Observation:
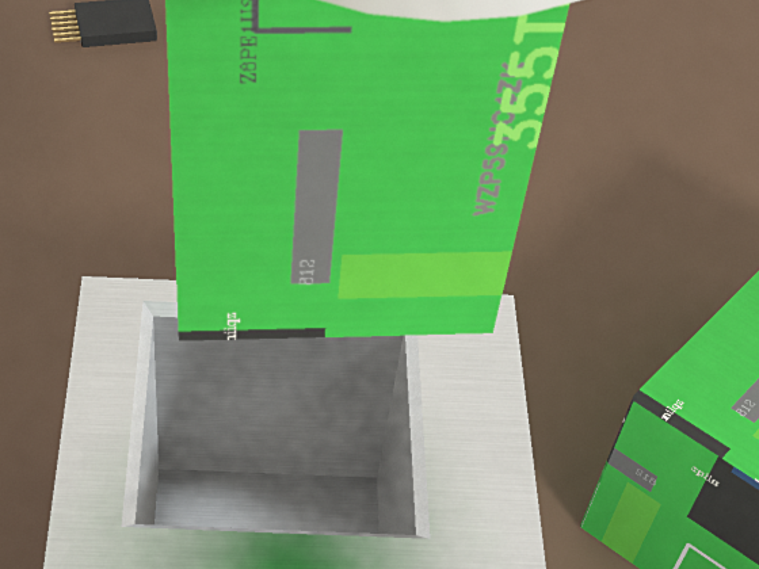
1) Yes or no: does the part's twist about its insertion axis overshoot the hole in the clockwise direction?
No
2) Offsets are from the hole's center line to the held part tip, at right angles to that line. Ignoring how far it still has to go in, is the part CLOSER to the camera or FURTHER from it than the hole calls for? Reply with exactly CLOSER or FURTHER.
FURTHER
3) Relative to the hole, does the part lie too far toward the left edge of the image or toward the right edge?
It lies too far toward the right edge.
